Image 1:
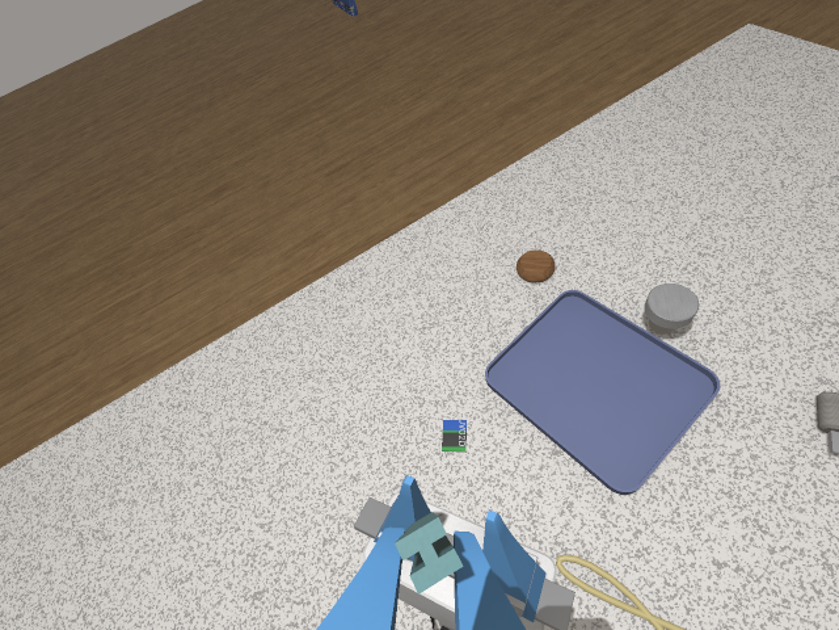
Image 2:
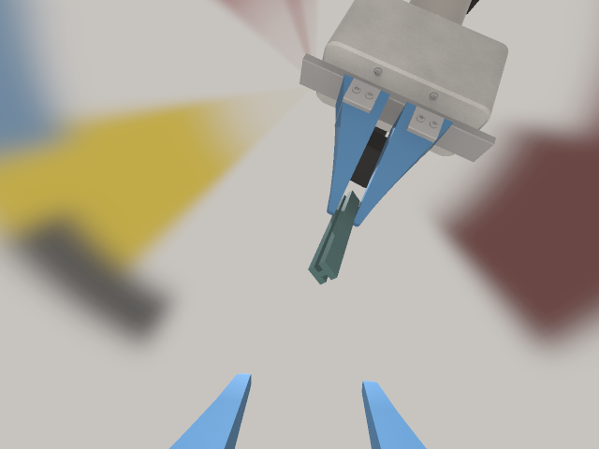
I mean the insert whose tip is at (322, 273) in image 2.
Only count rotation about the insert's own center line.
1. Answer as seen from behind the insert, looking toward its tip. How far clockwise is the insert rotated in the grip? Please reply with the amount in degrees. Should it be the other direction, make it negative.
-31
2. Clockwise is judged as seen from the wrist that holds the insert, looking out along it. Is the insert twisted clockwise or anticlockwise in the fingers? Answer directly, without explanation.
Anticlockwise
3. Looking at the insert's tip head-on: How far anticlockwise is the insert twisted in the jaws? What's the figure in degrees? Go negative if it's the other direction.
-31
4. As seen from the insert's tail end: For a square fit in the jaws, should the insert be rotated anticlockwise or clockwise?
Clockwise
